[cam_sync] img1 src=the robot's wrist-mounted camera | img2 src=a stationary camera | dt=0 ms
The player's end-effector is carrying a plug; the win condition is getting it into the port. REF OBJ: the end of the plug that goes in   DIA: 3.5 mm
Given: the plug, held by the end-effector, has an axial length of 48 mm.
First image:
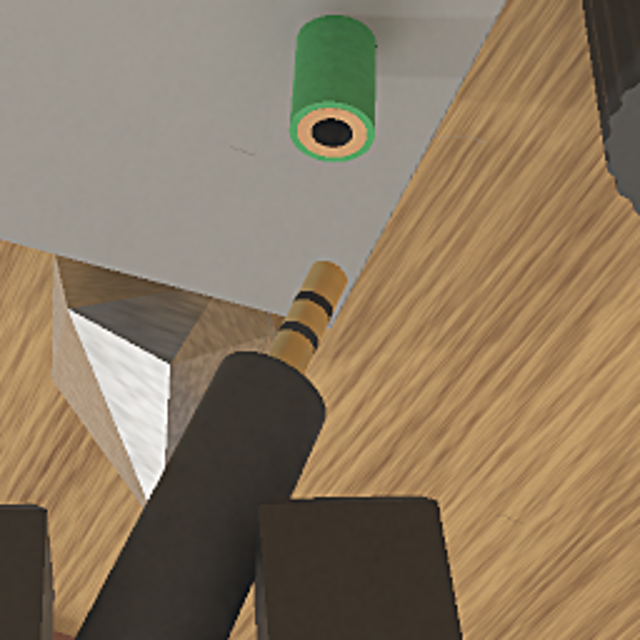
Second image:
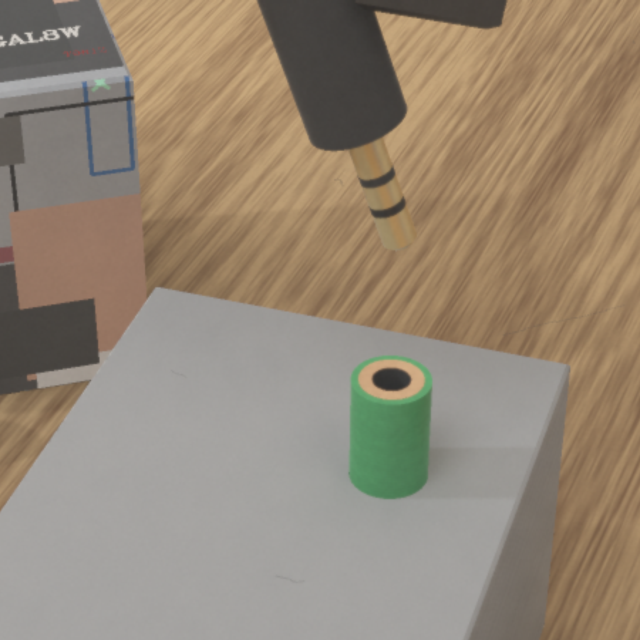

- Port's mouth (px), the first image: (331, 132)
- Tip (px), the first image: (331, 270)
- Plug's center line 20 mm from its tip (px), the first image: (242, 452)
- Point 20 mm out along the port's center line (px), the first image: (323, 299)
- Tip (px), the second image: (401, 243)
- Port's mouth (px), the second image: (391, 379)
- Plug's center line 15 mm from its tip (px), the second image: (354, 113)
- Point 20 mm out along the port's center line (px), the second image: (396, 215)
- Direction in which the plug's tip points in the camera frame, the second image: [0.33, 0.77, 0.54]
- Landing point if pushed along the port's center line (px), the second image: (396, 379)
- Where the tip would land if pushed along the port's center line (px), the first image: (337, 133)

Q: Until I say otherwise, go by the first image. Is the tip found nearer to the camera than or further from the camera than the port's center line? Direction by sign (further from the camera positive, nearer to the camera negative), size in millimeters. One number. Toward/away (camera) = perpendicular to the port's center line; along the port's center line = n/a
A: 0

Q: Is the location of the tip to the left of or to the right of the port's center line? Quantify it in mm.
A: 1 mm right

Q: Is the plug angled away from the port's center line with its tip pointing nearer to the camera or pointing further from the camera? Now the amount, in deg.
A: 1° further

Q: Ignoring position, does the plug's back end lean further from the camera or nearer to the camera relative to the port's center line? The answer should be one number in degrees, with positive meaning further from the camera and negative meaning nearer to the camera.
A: -1

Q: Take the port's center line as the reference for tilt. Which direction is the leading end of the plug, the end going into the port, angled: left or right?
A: right
